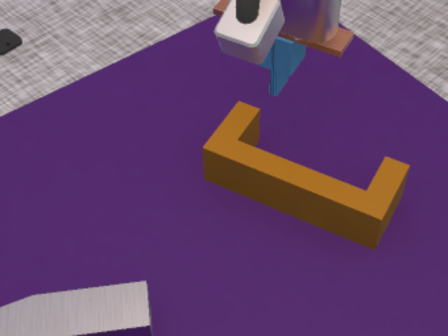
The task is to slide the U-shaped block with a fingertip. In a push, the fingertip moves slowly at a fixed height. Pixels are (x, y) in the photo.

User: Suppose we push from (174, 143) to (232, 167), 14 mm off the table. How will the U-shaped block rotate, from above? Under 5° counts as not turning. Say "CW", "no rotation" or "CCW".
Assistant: no rotation
